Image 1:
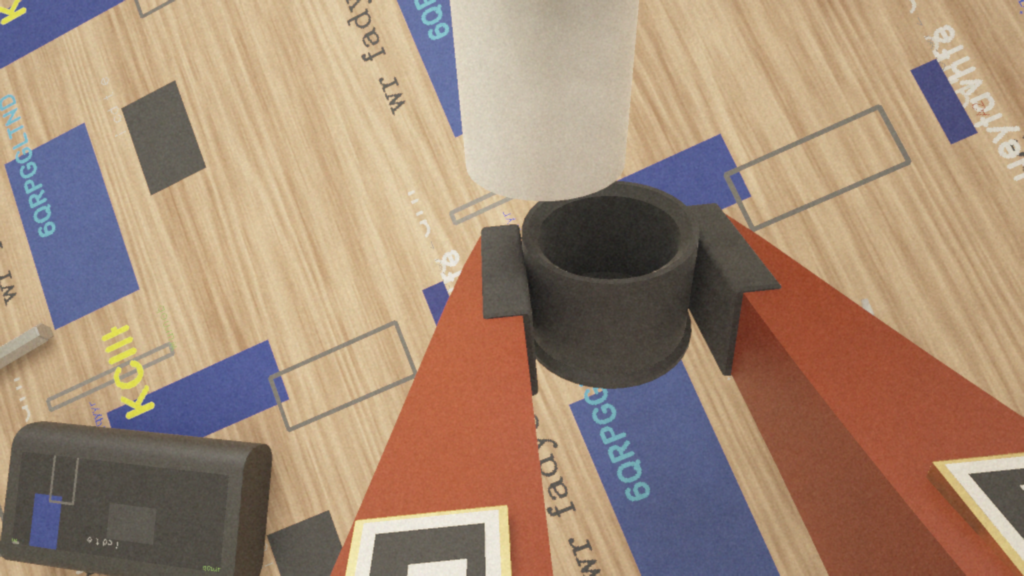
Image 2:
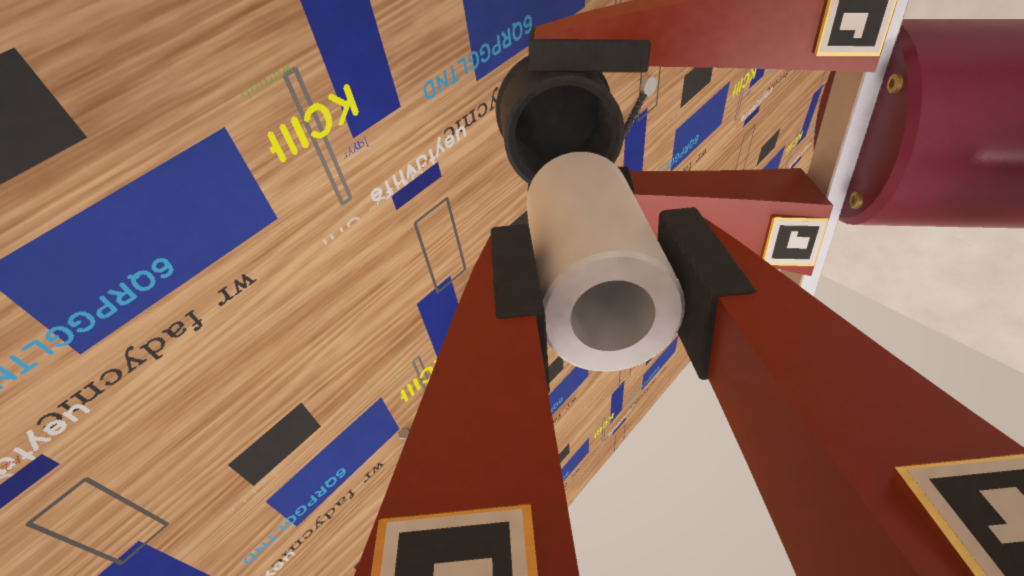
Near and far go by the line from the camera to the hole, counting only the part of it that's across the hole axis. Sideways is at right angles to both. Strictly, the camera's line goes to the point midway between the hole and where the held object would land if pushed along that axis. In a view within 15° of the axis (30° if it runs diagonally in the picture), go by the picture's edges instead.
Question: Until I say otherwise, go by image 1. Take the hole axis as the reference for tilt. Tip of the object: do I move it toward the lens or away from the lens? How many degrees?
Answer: Away from the lens, 2°

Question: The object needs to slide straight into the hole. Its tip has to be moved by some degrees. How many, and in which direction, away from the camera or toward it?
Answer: 2 degrees, away from the camera.

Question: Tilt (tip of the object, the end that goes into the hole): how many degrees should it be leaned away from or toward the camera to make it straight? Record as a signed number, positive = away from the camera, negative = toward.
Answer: 2°

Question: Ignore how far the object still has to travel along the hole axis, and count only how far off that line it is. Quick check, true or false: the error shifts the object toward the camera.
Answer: True

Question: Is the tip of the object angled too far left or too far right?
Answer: Too far left

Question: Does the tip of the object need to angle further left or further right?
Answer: Further right

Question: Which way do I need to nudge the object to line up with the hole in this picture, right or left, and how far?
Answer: Right, 12 mm

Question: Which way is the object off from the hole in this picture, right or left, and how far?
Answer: Left, 12 mm

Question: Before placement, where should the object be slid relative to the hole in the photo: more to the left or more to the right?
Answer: It should be slid more to the right.
